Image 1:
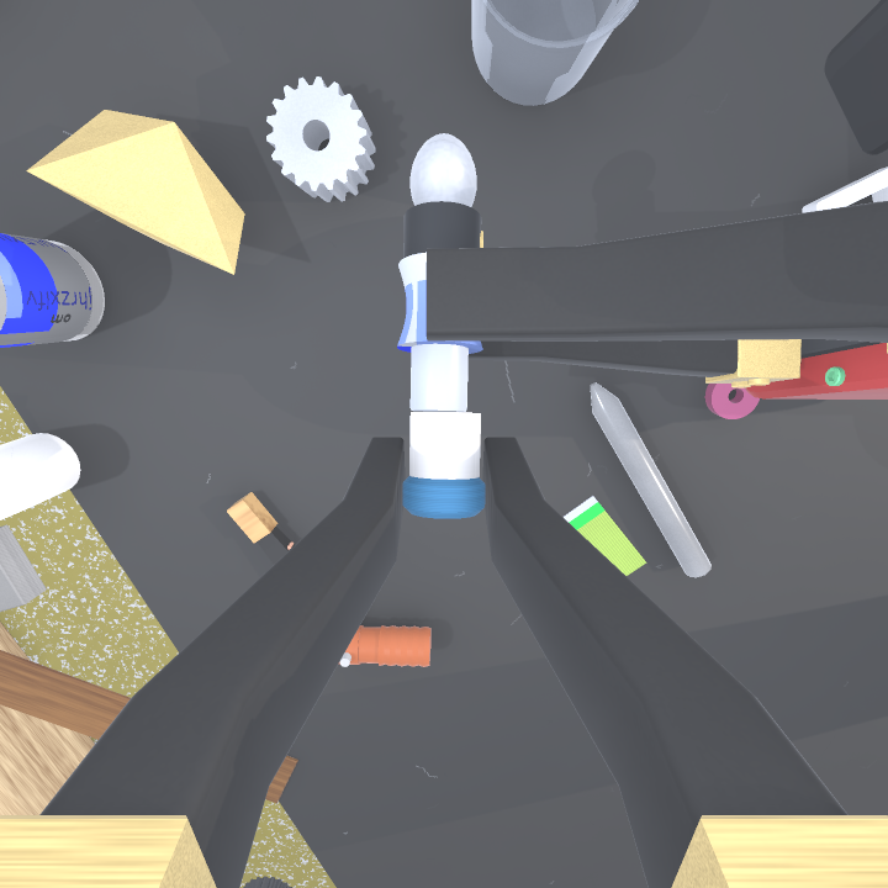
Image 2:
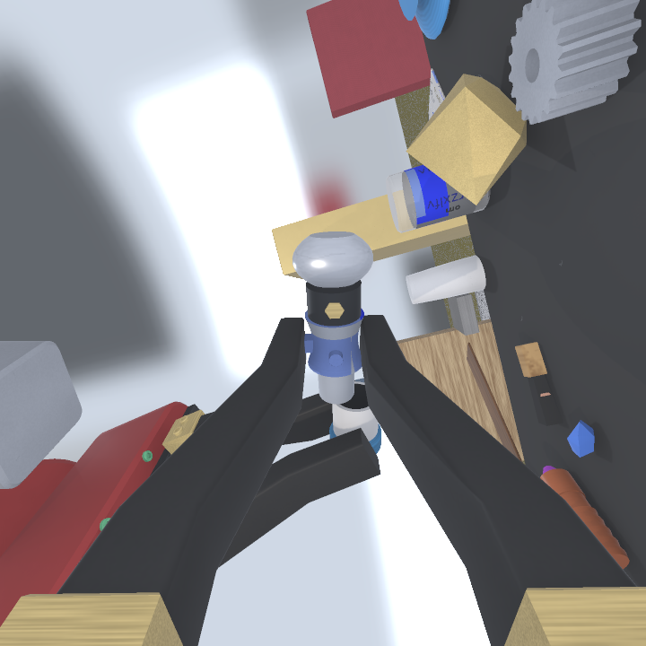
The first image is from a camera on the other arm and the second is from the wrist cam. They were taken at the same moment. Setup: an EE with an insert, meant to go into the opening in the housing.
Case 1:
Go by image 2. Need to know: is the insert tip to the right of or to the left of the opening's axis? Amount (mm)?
7 mm left

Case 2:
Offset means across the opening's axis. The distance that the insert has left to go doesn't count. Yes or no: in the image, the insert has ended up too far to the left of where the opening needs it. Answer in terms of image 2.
Yes

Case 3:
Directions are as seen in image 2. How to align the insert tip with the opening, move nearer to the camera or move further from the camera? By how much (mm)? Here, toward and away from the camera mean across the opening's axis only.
1 mm nearer

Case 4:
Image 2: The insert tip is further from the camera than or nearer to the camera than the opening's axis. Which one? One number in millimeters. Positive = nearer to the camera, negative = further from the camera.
-1
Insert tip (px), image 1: (438, 411)
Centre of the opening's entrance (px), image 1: (445, 413)
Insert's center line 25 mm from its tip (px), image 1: (441, 299)
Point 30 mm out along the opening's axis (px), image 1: (448, 286)
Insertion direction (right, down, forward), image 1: [-0.02, 1.00, 0.03]
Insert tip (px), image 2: (336, 393)
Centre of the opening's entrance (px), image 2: (355, 395)
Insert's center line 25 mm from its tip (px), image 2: (334, 333)
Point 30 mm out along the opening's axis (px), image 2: (355, 321)
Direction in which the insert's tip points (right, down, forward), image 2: [0.04, 0.89, 0.46]
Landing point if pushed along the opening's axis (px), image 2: (336, 393)
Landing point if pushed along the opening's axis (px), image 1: (438, 411)

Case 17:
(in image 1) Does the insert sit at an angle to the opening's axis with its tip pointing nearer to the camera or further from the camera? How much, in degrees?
0°

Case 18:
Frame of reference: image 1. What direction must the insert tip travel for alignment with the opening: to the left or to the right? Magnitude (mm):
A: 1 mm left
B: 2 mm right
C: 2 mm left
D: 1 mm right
B

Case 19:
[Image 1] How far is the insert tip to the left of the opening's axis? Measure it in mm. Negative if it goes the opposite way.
2
